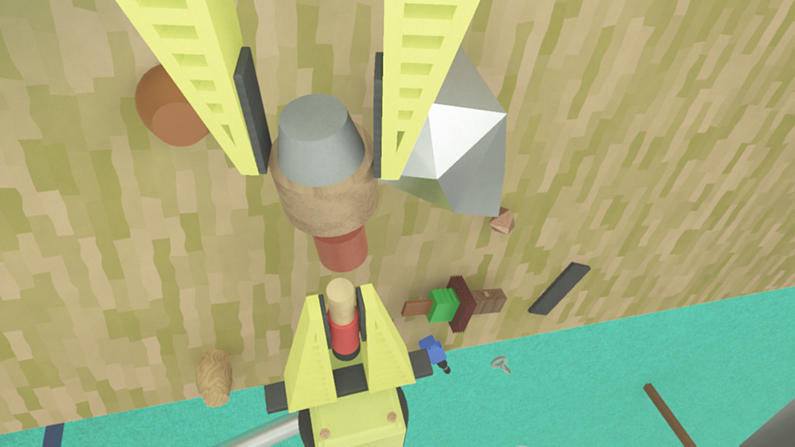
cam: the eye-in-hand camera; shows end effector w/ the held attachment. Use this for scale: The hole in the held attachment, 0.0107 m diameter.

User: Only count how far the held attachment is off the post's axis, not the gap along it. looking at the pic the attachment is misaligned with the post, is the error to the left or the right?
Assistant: to the right

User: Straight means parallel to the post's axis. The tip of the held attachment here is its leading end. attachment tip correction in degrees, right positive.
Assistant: -4

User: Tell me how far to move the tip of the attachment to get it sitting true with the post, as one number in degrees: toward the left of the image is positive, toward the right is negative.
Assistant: 4°

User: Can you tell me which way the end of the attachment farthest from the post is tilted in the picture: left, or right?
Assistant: Left
